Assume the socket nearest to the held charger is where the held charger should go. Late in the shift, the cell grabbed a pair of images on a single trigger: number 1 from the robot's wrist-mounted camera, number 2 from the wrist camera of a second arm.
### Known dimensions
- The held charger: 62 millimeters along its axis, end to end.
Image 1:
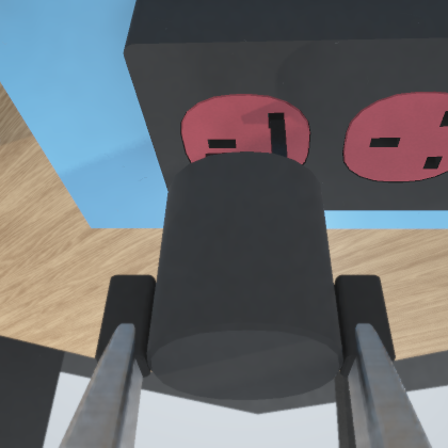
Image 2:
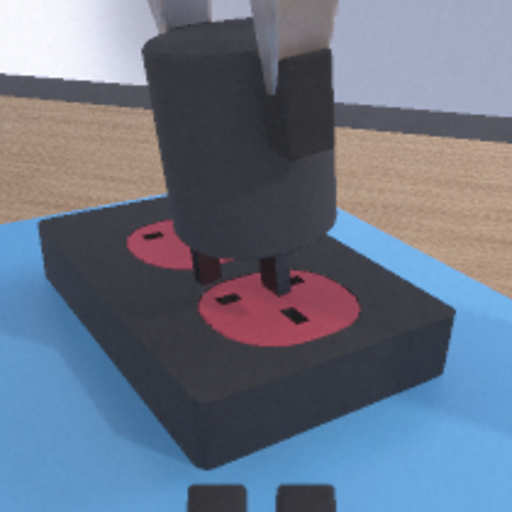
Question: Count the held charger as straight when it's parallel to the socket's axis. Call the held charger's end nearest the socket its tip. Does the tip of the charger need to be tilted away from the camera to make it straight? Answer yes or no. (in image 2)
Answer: no

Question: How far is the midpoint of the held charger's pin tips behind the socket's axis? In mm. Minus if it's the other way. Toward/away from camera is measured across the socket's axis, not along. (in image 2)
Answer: -3.1

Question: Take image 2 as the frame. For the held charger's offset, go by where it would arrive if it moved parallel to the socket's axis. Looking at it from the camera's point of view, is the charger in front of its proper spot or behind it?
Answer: front

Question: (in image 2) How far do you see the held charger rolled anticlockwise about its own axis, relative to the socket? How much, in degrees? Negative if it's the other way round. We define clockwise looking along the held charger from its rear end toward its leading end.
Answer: 0

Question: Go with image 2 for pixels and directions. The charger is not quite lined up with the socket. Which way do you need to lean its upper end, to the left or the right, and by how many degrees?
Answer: To the right, 7°
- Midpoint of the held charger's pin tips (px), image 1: (245, 155)
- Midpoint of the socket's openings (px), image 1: (245, 143)
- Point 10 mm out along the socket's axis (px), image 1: (244, 169)
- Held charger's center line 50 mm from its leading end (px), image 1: (245, 315)
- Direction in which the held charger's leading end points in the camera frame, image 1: [0.00, -0.74, 0.68]
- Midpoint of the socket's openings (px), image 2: (279, 303)
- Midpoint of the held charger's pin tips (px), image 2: (261, 279)
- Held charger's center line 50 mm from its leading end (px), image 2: (240, 90)
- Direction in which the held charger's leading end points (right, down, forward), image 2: [0.09, 0.83, 0.55]
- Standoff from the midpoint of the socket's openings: 9.0 mm
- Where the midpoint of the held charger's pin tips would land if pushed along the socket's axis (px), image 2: (260, 308)
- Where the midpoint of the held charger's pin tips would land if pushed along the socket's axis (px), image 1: (246, 131)
